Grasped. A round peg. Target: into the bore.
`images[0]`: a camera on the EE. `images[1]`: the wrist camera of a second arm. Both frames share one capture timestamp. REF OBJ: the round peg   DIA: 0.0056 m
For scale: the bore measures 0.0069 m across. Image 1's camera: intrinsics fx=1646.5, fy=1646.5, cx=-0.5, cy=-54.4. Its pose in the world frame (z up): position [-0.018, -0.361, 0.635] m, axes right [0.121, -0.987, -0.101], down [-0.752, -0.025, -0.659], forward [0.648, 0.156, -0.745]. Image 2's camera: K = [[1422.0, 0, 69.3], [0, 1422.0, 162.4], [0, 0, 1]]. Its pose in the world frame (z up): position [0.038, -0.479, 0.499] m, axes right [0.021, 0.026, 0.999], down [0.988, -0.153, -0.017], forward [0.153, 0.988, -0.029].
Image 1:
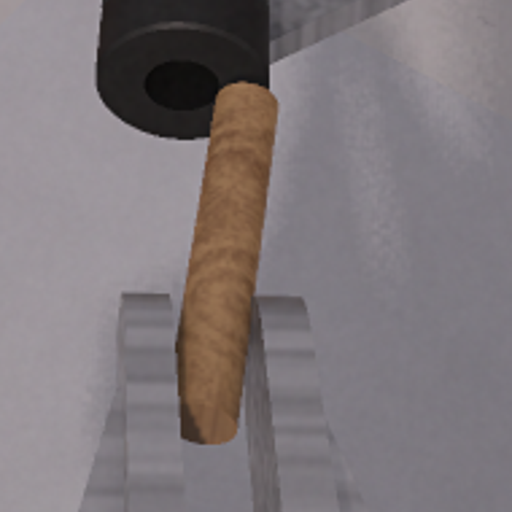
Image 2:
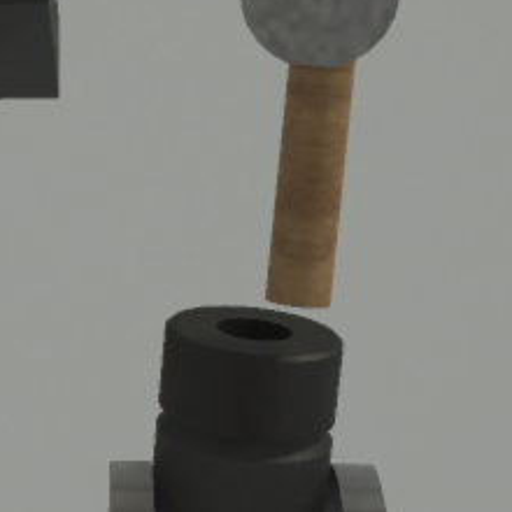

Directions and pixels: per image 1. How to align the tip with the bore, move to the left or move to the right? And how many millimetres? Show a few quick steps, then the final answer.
Tip at [247, 104], bore at [181, 85]
Gap along the axis ≈ 4.4 mm
Pushed straight in, it lands at [247, 67]
Its miss has a component of 65.1 px to the right
Scale that way ≈ 11.03 px/mm
Offset = 65.1 / 11.03 = 5.9 mm
Final answer: Left, 5.9 mm

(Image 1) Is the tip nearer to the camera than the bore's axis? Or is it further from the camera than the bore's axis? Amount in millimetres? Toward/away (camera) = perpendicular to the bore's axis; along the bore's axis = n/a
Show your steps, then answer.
Image 1: tip at [247, 104], bore at [181, 85]
Image 2: tip at [297, 302], bore at [254, 329]
Let g be the gap along the axis, d the offset away from image 1's camera, and s the offset to the right in image 1
s ≈ 5.9 mm
In image 1 it looks 1.3 mm out along the axis: 0.74 g + 0.67 d - 0.02 s = 1.3
In image 2 it looks 3.4 mm across the axis (right is positive): -0.99 d + 0.11 s = 3.4
Solving: g = 4.4 mm, d = -2.8 mm
Final answer: Nearer, 2.8 mm

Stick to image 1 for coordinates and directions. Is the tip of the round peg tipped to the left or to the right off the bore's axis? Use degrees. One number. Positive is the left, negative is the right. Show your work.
Tip at [247, 104]
30 mm back along its center line: [204, 396]
If it were straight, that would be at [246, 403]
The difference has a component of 42.0 px to the left
At about 13.36 px/mm, that's 42.0 / 13.36 = 3.1 mm
Its rear end leans asin(3.1 / 30) = 6° that way, so its tip points to the right
Final answer: -6

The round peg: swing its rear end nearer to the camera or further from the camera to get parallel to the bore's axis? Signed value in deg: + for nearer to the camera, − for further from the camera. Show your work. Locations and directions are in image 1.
Tip at [247, 104]
30 mm back along its center line: [204, 396]
If it were straight, that would be at [246, 403]
The difference has a component of 2.0 px nearer to the camera
At about 7.16 px/mm, that's 2.0 / 7.16 = 0.3 mm
Its rear end leans asin(0.3 / 30) = 1° that way, so its tip points further from the camera
Final answer: -1

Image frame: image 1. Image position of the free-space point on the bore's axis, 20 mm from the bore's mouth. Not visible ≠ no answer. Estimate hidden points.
[174, 264]

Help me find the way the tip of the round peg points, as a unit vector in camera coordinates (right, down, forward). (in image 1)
[0.22, -0.67, 0.71]

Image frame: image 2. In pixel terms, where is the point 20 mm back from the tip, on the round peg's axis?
[321, 69]

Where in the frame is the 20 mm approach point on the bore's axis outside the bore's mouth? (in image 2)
[276, 110]

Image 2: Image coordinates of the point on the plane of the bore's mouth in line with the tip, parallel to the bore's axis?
[292, 351]
